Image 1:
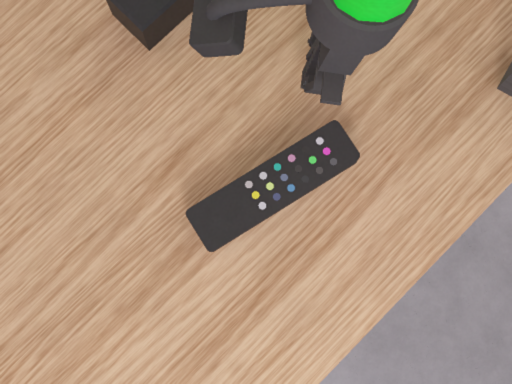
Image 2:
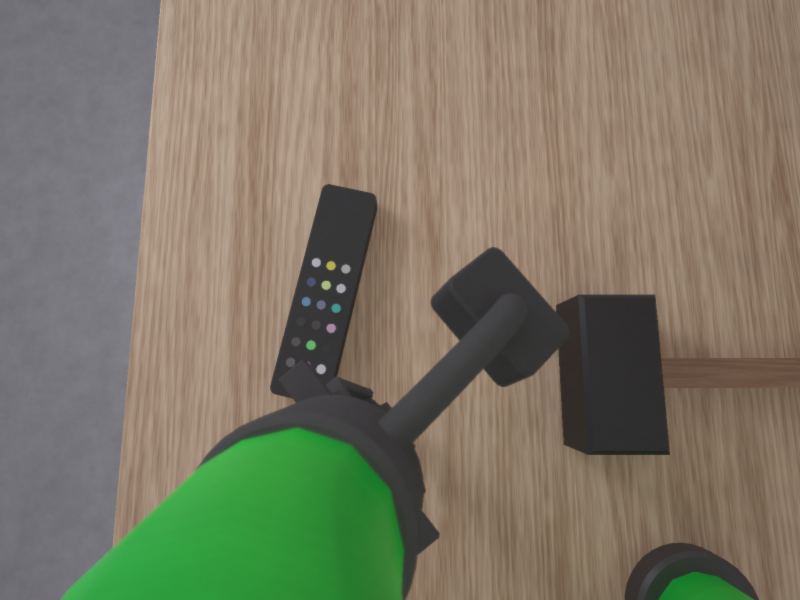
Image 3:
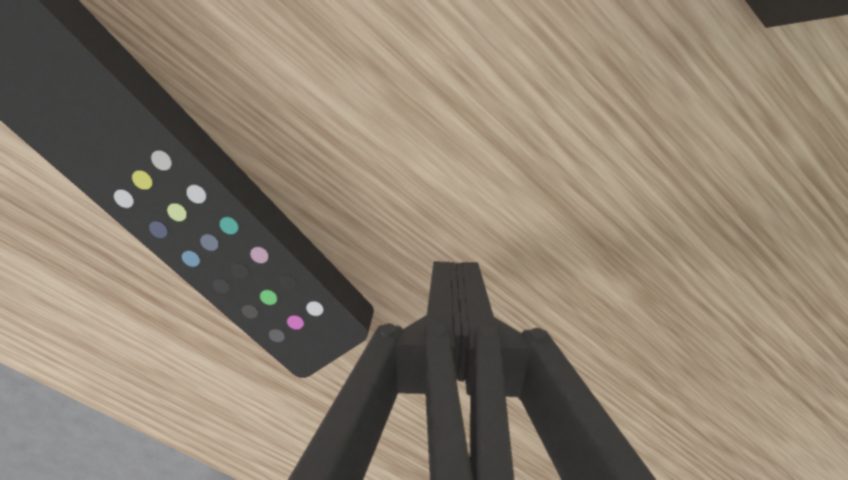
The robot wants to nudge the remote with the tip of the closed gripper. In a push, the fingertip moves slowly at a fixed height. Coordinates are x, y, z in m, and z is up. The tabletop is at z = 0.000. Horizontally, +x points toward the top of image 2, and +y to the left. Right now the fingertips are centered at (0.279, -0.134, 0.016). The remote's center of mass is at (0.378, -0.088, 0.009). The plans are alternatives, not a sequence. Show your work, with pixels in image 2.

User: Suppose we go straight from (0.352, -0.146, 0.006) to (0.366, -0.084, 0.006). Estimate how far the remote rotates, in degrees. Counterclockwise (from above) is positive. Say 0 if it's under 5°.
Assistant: Center of mass: (326, 292)
Path: (398, 324) to (321, 307)
Looking along the push, its line passes 0.013 m left of the center of mass.
Pushing on the left turns it clockwise.
Answer: -26

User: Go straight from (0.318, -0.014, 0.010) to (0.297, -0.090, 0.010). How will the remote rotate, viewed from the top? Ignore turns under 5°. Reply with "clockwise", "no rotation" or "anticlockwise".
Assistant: Center of mass: (326, 292)
Path: (229, 368) to (325, 395)
Looking along the push, its line passes 0.078 m right of the center of mass.
Pushing on the right turns it counterclockwise.
Answer: anticlockwise

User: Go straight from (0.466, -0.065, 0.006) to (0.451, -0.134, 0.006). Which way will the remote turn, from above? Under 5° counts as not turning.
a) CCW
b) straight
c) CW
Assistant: Center of mass: (326, 292)
Path: (302, 190) to (384, 207)
Looking along the push, its line passes 0.080 m left of the center of mass.
Pushing on the left turns it clockwise.
Answer: c
